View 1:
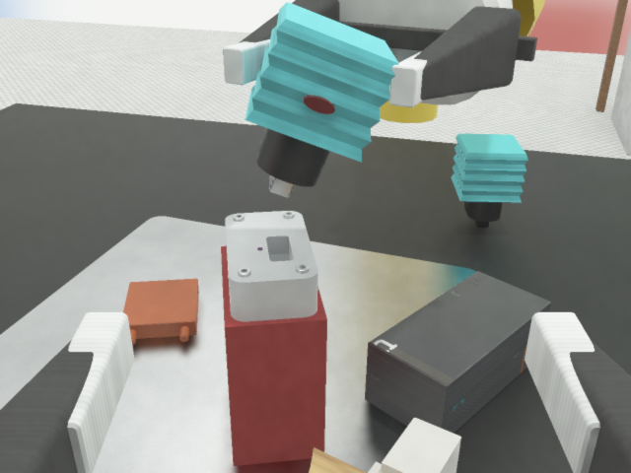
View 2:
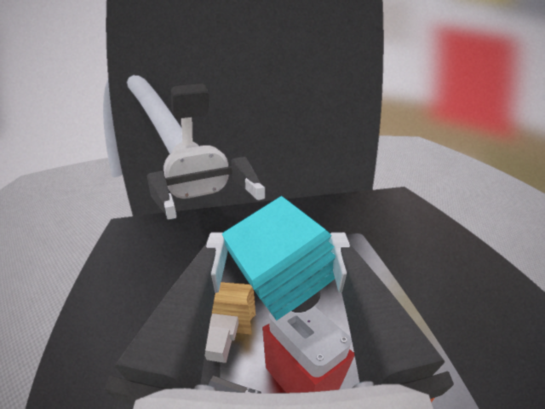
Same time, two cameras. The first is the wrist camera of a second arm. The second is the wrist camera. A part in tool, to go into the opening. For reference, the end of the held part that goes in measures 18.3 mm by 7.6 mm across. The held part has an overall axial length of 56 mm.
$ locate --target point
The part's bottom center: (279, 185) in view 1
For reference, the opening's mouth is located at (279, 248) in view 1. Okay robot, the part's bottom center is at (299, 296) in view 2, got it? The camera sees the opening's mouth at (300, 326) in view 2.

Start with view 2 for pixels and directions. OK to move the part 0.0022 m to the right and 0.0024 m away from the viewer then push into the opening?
No. That move goes the wrong way. Tilt the part's tail end 16 degrees to the right and 14 degrees away from the viewer, pivoting on its bottom. Turn it 7 degrees anticlockwise, as seen from its tail end. Move the part 0.0022 m to the right and 0.0024 m toward the viewer. Then push it straight in.
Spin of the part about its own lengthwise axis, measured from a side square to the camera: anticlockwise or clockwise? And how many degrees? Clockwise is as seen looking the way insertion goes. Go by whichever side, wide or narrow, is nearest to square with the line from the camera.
12 degrees anticlockwise
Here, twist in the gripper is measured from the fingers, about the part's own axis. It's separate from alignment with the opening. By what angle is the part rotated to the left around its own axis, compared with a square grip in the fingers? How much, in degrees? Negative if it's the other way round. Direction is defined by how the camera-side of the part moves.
-30
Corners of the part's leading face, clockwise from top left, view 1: (270, 172), (289, 179), (288, 198), (268, 191)
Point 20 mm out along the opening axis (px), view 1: (278, 198)
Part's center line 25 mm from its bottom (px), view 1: (304, 119)
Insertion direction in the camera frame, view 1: [-0.01, 0.89, 0.46]
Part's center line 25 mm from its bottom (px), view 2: (288, 272)
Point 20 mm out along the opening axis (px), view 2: (302, 307)
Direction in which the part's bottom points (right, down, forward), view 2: [0.32, 0.75, 0.58]
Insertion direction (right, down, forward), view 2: [0.02, 0.90, 0.44]
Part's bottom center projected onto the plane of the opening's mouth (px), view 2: (297, 323)
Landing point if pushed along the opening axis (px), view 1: (280, 252)
